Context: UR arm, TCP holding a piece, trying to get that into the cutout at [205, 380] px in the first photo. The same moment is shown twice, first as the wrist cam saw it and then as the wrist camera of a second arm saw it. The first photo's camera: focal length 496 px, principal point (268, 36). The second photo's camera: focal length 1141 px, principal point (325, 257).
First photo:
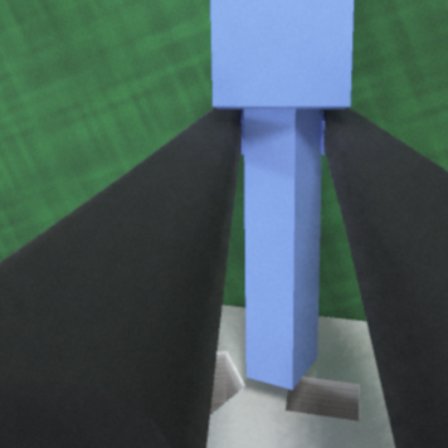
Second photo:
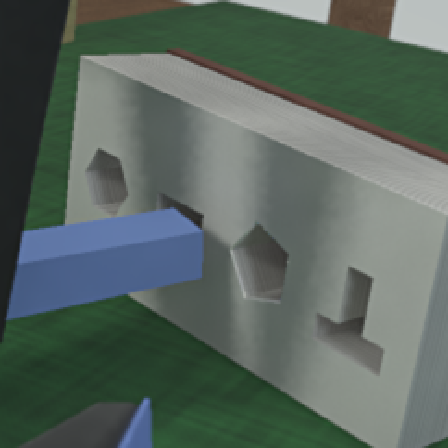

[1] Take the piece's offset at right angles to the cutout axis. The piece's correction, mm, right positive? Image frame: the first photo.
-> -20.1 mm
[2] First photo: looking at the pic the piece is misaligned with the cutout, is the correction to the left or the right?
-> to the left
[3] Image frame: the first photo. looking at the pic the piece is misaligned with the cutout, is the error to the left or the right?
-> to the right
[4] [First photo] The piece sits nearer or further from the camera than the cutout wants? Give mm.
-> Nearer, 2.8 mm.
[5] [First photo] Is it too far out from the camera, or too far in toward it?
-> Too far in toward the camera, 2.8 mm.
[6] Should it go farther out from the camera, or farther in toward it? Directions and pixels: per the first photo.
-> Farther out from the camera, 2.8 mm.
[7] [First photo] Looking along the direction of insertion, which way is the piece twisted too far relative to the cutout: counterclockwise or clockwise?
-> counterclockwise
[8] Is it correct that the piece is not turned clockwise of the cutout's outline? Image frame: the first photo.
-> Yes
